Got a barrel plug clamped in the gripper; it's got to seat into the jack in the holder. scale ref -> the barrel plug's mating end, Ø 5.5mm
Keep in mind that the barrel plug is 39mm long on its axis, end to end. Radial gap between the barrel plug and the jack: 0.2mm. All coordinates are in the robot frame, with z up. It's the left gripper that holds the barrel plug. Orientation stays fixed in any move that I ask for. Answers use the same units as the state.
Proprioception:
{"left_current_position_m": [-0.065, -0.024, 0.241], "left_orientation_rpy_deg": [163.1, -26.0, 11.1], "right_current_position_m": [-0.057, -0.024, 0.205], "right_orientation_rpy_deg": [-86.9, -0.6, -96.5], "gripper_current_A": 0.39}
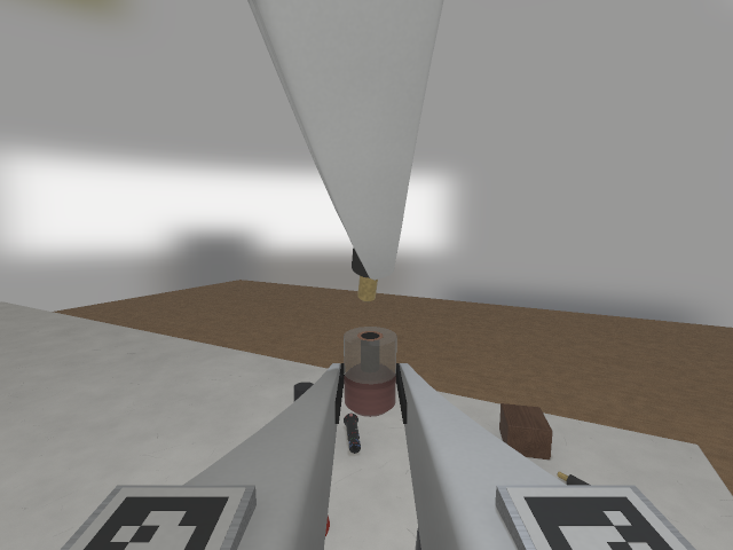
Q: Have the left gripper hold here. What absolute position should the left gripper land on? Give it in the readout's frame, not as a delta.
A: [-0.065, -0.024, 0.241]
